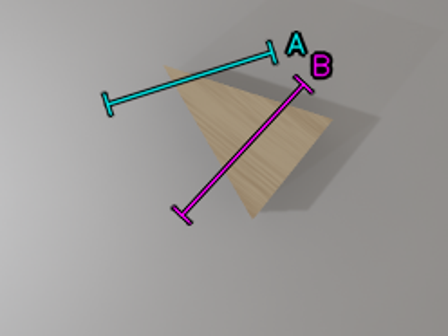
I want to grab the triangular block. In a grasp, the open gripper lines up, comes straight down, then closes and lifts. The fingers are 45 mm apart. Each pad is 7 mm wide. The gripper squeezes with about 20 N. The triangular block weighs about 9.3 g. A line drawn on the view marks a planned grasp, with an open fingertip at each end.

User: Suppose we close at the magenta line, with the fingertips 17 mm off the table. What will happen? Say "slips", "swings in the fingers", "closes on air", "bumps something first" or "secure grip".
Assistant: secure grip
